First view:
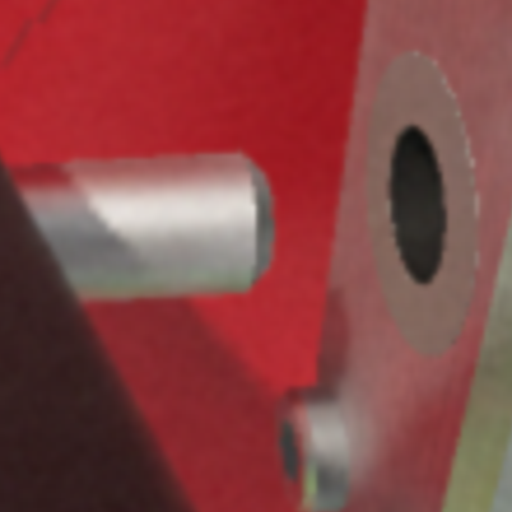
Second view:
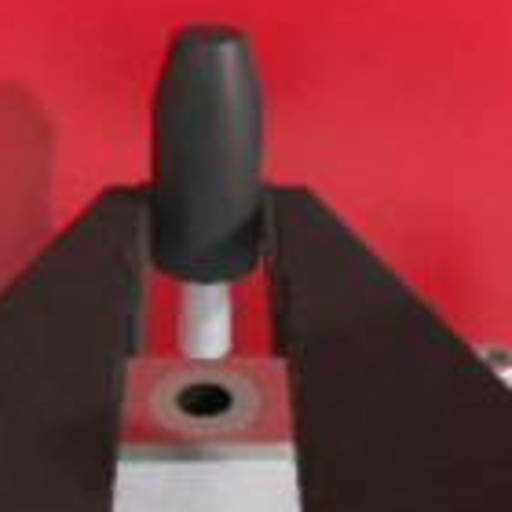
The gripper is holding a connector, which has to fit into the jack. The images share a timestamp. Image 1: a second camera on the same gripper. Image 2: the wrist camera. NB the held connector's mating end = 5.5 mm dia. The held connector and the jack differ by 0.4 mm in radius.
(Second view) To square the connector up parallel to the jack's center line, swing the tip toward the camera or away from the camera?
away

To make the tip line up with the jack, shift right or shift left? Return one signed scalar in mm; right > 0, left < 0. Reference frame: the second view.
0.0

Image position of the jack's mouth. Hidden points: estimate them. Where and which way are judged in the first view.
[416, 205]

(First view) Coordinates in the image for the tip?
[262, 221]

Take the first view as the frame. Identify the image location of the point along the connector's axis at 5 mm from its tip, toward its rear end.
[133, 228]

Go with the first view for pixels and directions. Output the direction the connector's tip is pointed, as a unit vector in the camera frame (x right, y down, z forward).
[1.00, -0.05, -0.06]

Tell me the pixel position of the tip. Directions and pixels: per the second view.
[204, 352]

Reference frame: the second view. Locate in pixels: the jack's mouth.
[204, 400]

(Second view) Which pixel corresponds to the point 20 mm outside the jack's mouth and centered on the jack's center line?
[204, 235]

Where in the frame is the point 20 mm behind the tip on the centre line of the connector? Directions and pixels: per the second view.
[206, 178]

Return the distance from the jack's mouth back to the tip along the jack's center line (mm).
6.0

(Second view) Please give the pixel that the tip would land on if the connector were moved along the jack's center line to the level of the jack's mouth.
[204, 400]

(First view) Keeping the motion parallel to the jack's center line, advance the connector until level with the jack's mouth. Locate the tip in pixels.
[417, 206]

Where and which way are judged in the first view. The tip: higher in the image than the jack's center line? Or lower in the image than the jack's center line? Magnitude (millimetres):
0.1 mm lower
